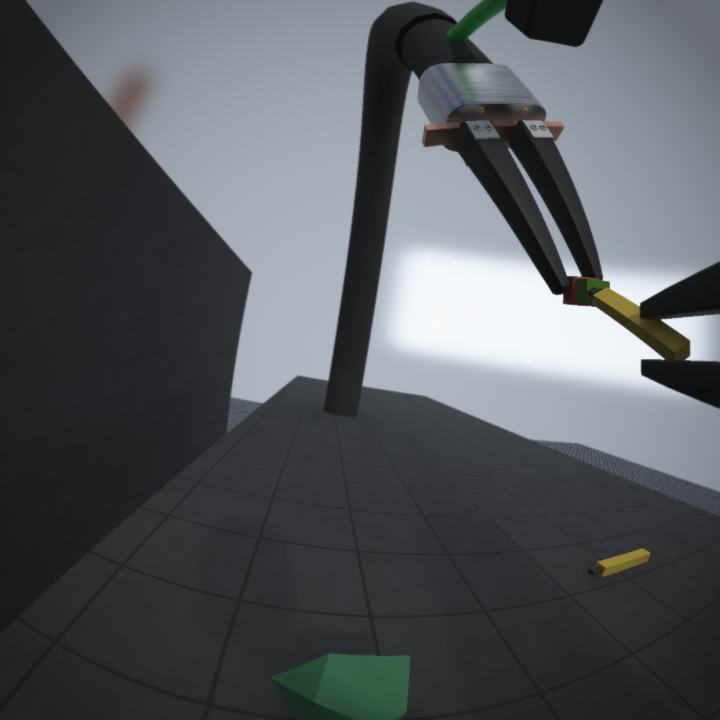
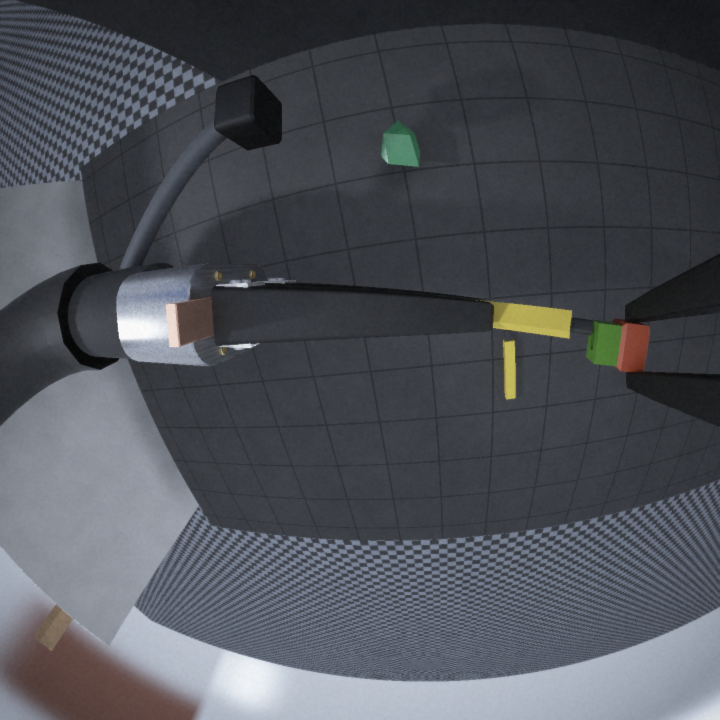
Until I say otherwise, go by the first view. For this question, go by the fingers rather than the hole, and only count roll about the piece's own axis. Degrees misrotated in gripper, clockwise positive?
-30°
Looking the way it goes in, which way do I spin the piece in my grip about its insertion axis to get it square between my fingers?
Clockwise
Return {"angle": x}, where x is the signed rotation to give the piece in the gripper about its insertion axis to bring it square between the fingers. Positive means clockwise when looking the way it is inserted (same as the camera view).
{"angle": 30}
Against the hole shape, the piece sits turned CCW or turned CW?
CCW
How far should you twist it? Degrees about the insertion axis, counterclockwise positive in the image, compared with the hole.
-30
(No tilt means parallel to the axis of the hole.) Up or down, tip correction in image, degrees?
Down 17°
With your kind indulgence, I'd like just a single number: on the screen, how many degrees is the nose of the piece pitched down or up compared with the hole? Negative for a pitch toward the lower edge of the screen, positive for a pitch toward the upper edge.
+17°
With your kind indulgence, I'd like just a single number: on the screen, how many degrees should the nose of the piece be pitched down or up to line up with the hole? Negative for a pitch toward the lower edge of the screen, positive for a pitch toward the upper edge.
-17°
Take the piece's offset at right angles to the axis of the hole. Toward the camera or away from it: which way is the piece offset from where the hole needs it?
Toward
